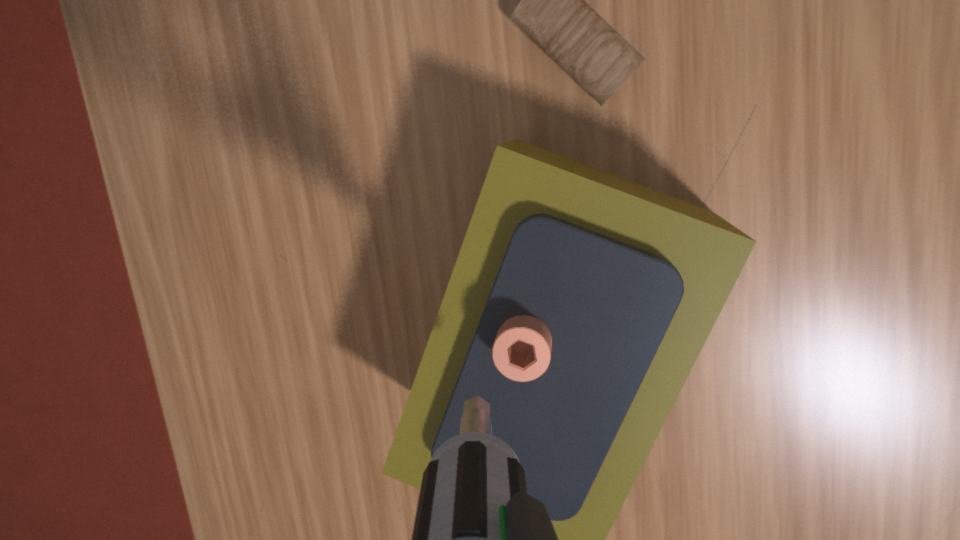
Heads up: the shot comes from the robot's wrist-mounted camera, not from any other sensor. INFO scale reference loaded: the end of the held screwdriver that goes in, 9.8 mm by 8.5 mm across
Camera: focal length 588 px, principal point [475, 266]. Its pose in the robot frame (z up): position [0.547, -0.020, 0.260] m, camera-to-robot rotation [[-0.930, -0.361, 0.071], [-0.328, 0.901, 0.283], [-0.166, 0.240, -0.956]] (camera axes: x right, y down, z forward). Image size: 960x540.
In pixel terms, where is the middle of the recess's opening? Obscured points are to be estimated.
[520, 355]

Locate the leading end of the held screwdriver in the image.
[476, 408]

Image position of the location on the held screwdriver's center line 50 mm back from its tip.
[474, 497]

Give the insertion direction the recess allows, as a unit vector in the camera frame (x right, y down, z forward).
[0.17, -0.24, 0.96]

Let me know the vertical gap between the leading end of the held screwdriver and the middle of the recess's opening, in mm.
14.1 mm

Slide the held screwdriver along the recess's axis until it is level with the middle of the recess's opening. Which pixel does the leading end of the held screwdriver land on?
[482, 389]

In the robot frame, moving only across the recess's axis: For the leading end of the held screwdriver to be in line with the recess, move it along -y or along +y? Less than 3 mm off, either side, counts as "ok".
-y

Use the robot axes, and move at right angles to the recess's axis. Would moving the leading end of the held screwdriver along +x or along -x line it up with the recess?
-x

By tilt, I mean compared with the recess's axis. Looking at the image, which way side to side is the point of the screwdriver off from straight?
Left

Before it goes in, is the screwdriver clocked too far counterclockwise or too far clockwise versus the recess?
clockwise

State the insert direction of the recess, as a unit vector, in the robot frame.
[0.00, 0.00, -1.00]

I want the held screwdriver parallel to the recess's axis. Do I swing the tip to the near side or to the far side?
Near side

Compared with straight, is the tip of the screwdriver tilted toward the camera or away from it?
The tip is tilted 4° away from the camera.

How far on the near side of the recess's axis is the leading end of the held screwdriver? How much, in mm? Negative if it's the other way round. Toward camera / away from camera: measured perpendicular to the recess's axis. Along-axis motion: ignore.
-17.0

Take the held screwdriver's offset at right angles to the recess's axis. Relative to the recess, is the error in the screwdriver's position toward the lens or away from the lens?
Away from the lens

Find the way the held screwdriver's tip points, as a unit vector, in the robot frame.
[0.13, 0.09, -0.99]
